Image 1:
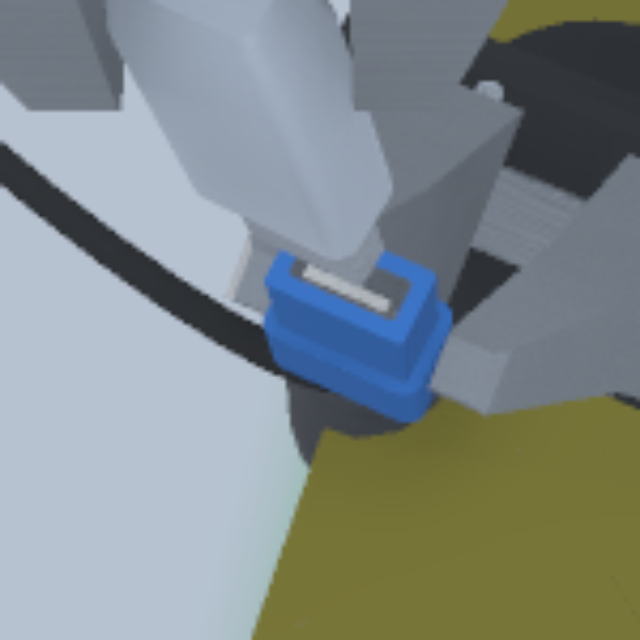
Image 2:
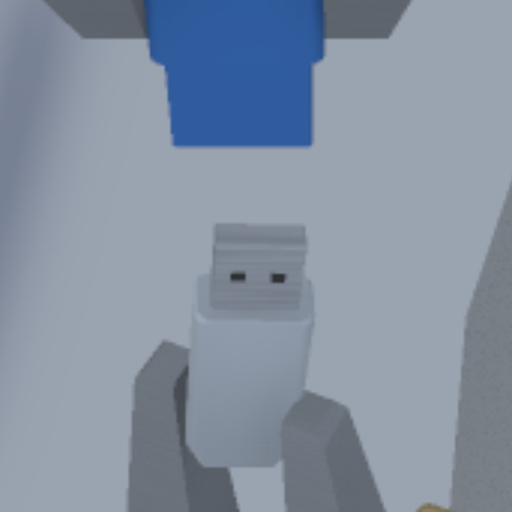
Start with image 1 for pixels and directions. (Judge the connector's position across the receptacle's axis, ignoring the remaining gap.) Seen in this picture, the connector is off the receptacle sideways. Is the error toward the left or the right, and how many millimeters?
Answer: Toward the left, 2.4 mm

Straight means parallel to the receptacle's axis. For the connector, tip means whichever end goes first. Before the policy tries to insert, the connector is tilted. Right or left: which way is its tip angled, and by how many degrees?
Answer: Right, 5 degrees

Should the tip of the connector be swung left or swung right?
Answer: It should be swung left.

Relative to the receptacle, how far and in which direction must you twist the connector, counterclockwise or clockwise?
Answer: Twist it 4° counterclockwise.

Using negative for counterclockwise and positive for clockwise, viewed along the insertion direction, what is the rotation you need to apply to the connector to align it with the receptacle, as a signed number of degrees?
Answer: -4°

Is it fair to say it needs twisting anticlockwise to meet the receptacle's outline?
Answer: Yes

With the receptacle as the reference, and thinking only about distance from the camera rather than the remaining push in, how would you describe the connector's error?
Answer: Closer to the camera than the target

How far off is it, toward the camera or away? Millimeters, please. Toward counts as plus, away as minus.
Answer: +4.8 mm

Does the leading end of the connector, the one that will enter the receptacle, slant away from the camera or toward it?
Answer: toward

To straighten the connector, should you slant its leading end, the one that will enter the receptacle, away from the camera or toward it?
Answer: away

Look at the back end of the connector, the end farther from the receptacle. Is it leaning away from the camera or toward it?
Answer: Away

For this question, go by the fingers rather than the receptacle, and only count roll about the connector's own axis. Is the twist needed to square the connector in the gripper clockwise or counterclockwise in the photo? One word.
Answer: counterclockwise

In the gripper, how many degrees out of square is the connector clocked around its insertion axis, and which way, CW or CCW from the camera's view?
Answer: 30° CW
